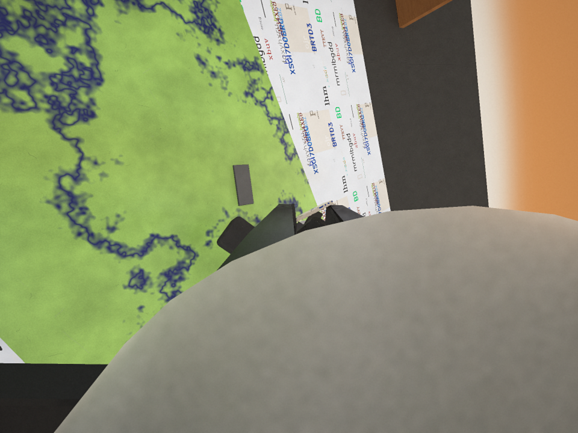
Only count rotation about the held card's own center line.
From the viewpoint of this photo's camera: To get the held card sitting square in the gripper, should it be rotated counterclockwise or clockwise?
clockwise
